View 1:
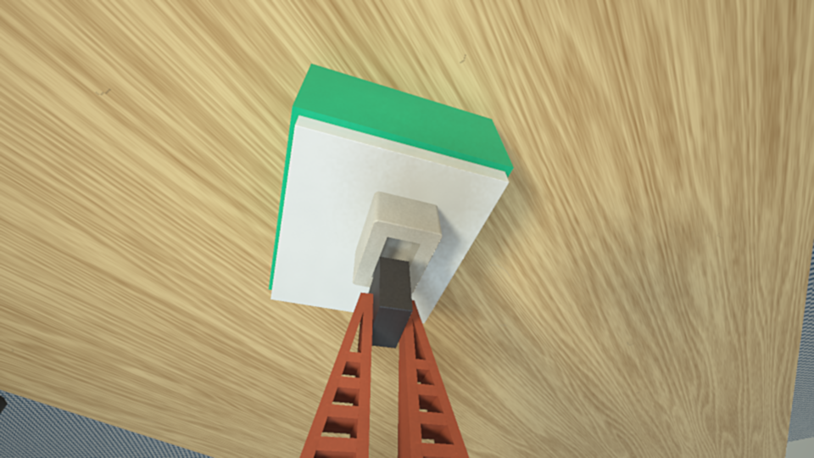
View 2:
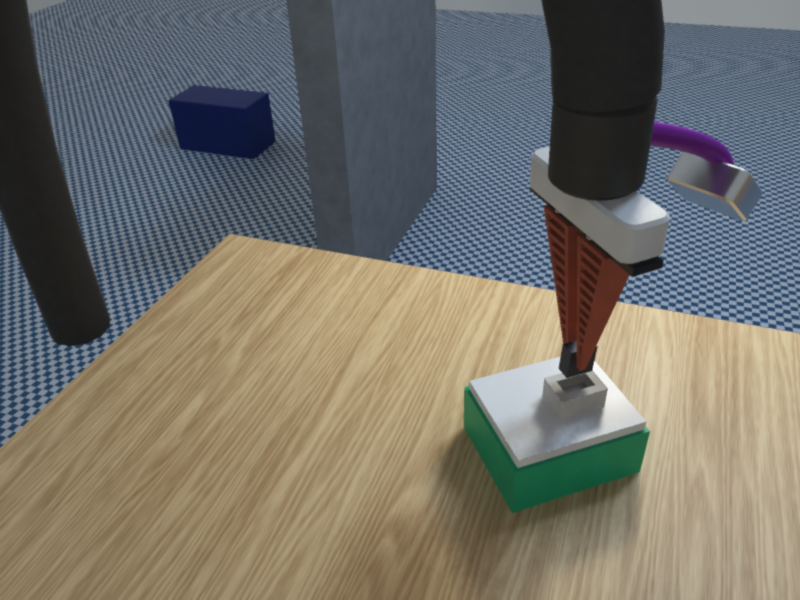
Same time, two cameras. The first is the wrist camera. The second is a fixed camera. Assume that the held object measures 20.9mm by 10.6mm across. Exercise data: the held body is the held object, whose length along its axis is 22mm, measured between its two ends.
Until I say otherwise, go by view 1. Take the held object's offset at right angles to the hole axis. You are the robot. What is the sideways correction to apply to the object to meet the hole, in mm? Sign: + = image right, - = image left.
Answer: +3 mm

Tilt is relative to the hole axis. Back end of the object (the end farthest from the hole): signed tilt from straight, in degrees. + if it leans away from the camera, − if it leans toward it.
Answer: -2°

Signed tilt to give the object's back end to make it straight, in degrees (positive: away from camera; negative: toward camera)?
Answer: +2°

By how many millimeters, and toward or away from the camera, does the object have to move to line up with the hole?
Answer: 1 mm away from the camera.

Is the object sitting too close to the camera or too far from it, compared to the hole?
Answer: Too close
